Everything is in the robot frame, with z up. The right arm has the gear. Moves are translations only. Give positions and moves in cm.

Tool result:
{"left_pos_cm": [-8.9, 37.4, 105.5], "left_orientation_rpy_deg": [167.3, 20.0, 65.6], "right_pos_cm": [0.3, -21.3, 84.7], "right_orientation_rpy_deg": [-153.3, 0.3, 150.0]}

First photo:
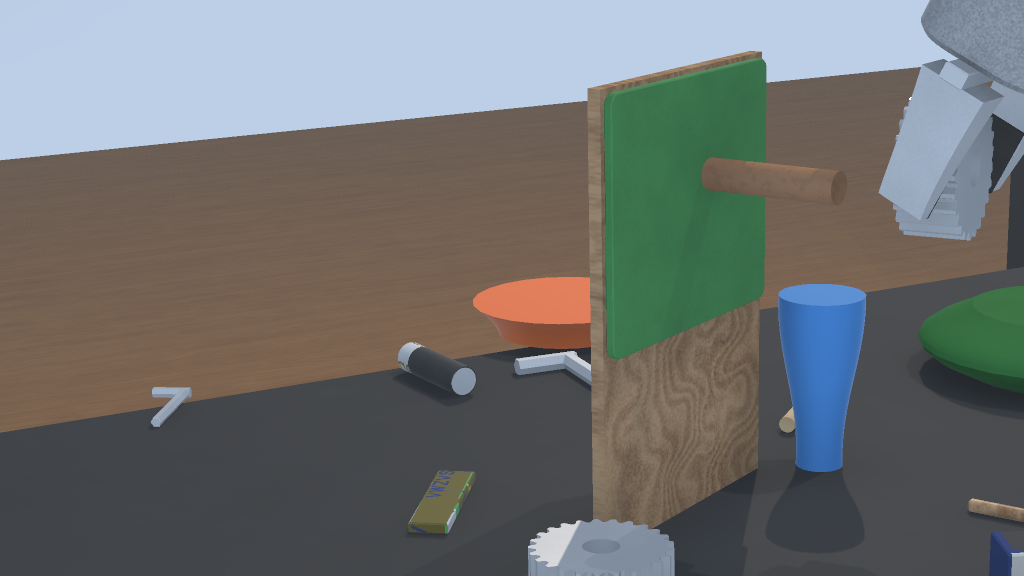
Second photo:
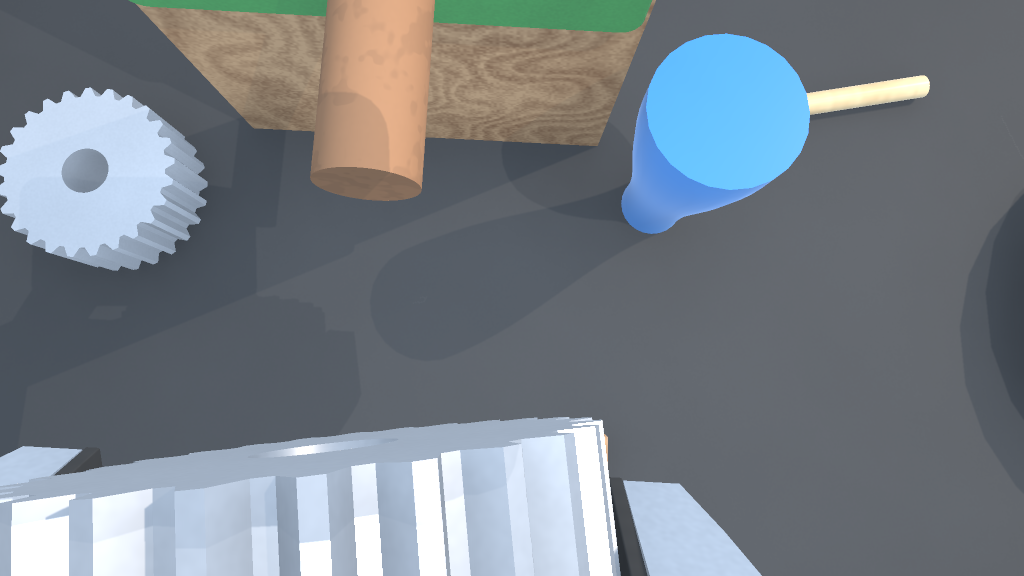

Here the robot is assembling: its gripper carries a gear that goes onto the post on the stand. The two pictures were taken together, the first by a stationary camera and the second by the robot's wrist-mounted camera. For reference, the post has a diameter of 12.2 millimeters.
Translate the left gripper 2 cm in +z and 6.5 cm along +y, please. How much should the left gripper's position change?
[0.0, 6.5, 2.0]
